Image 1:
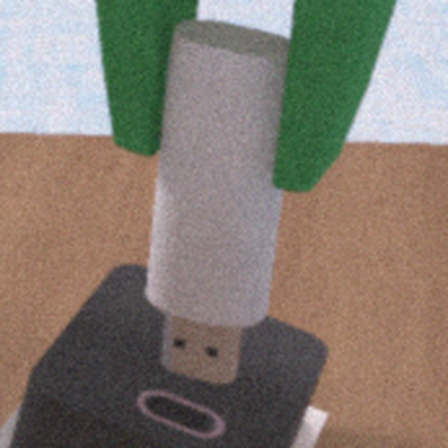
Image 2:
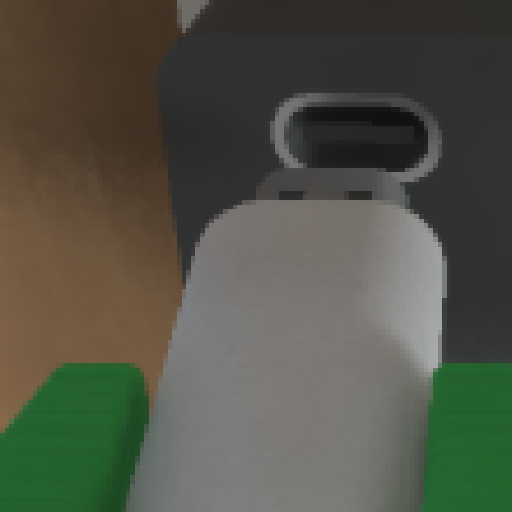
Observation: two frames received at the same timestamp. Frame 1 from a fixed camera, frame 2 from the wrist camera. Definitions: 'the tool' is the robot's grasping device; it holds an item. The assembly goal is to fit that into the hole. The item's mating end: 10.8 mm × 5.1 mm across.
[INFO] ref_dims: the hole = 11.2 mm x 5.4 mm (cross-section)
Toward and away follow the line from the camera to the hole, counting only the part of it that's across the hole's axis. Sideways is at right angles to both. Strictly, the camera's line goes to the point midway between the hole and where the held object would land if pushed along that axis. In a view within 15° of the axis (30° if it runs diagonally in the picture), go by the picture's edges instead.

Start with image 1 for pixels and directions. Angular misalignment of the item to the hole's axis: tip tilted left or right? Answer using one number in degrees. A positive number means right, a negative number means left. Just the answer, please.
10
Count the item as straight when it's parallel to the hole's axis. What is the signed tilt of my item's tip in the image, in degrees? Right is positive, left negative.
10°
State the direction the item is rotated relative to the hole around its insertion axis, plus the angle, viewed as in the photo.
clockwise, 4°
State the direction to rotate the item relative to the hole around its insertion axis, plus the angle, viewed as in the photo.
counterclockwise, 4°
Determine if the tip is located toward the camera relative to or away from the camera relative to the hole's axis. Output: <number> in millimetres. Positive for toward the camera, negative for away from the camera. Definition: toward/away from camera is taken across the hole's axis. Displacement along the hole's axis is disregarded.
-1.5
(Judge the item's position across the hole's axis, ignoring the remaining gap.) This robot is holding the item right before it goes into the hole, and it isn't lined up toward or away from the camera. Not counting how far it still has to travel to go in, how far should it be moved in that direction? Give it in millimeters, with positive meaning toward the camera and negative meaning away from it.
+1.5 mm
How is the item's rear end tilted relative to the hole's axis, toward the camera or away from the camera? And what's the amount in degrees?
1 degree away
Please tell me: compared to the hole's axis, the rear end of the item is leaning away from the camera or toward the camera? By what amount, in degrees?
1 degree away
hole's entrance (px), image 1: (180, 414)
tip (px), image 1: (198, 370)
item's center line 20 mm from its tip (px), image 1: (213, 243)
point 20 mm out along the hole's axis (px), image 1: (220, 297)
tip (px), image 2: (331, 198)
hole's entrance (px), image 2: (356, 138)
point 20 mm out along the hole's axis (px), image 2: (282, 266)
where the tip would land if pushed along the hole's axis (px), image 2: (355, 156)
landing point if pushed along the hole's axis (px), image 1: (185, 409)
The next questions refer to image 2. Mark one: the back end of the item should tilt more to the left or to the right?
left
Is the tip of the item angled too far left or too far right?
Too far left
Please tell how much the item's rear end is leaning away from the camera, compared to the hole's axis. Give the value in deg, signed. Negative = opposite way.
-6
